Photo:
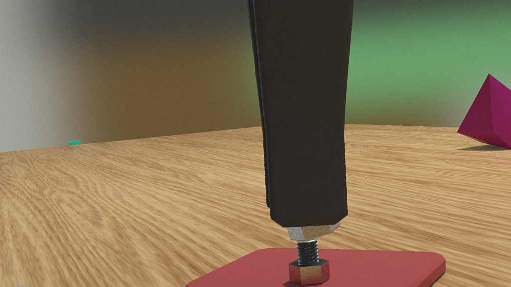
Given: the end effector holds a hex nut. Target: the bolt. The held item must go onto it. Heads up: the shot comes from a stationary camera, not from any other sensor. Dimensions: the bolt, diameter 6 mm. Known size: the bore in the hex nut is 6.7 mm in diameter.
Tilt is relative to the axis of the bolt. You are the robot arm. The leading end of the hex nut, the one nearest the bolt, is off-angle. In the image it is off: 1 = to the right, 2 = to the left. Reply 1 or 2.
1

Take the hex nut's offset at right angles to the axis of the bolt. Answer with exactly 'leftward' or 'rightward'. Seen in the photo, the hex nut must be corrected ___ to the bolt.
leftward

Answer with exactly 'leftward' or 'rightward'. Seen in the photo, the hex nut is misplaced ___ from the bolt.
rightward

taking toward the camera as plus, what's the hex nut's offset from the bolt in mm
+47.4 mm
